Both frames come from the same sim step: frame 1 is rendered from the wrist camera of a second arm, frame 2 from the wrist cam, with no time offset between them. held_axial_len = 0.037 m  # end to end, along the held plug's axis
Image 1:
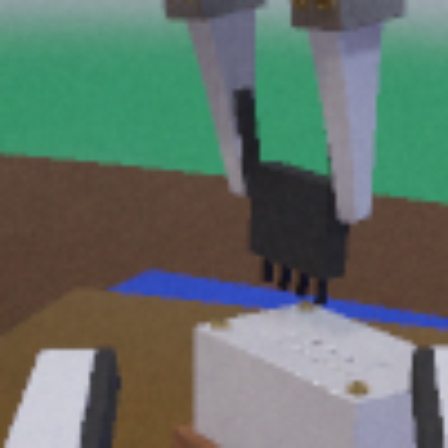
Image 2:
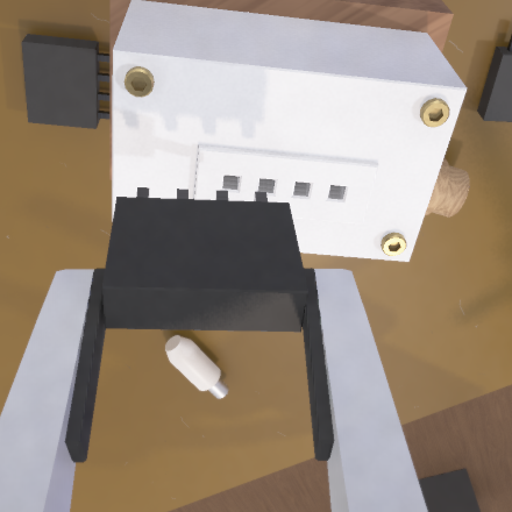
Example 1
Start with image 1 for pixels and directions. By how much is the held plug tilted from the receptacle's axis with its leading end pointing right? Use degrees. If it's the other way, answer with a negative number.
-2
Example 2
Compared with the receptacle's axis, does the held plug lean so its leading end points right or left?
left
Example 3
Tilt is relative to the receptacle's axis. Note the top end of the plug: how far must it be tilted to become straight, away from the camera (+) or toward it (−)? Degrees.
2°
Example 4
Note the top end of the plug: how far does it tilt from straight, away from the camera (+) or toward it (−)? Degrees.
-2°
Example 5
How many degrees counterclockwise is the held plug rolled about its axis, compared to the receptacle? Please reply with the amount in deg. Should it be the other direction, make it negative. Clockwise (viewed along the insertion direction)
2
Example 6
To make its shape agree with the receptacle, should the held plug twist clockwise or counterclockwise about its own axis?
clockwise
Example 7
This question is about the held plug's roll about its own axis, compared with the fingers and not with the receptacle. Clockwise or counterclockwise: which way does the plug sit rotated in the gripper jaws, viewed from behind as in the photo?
Clockwise
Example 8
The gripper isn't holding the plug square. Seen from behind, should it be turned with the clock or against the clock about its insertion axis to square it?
It should be turned against the clock.
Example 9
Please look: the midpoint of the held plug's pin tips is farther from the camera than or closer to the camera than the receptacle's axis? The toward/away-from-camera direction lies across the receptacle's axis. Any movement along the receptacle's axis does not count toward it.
farther
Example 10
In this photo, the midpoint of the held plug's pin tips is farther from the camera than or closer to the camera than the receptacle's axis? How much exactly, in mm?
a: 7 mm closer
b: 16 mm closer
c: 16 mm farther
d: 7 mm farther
c
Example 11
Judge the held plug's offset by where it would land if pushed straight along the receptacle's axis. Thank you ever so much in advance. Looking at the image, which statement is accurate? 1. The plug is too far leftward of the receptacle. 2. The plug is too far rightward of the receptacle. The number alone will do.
1
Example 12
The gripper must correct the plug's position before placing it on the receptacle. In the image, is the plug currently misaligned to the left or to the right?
To the left
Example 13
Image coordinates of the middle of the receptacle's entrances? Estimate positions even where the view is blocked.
(323, 345)
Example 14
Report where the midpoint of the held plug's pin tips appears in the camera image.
(292, 292)
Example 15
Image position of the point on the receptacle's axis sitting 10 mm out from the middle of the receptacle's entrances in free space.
(325, 312)
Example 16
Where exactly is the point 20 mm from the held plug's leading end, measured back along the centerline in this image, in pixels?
(297, 228)
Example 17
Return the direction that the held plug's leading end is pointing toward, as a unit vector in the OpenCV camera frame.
[-0.08, 0.92, 0.38]
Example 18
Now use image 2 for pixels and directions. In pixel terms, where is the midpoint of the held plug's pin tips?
(202, 194)
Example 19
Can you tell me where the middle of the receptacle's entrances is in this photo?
(284, 188)
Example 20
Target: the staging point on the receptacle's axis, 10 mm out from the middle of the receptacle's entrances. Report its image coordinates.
(287, 212)
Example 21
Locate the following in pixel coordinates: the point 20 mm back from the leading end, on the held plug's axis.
(203, 251)
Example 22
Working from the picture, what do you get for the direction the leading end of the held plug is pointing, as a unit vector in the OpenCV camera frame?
[-0.06, -0.61, 0.79]
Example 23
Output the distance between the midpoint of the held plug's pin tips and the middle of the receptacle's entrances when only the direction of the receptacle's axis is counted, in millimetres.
11
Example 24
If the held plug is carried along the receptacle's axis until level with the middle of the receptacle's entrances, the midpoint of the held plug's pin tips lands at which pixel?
(203, 169)
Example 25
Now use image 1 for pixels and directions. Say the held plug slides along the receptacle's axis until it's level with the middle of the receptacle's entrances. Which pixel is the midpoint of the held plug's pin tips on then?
(291, 326)
